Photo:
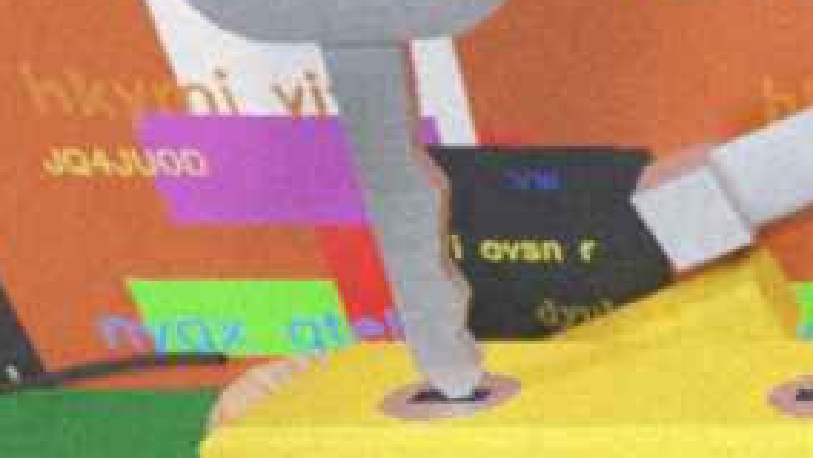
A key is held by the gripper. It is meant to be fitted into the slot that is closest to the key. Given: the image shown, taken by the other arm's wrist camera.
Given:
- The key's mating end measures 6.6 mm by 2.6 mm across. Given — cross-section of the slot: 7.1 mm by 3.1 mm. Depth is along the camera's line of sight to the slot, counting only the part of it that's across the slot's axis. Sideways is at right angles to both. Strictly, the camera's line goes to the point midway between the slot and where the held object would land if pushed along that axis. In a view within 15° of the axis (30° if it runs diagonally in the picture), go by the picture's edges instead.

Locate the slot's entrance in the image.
(451, 396)

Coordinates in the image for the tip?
(464, 390)

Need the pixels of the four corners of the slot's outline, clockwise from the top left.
(406, 402), (421, 390), (494, 390), (481, 401)

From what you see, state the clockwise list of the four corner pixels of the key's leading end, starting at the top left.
(458, 385), (479, 384), (470, 396), (449, 397)

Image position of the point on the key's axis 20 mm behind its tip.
(408, 191)

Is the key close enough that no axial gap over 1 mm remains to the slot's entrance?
yes

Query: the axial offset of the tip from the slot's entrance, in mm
1

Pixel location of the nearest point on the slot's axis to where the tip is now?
(449, 389)

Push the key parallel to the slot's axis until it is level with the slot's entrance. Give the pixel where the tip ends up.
(465, 397)

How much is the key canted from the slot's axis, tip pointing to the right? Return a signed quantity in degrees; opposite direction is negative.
4

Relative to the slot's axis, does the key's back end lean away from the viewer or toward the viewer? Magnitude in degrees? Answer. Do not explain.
5 degrees toward
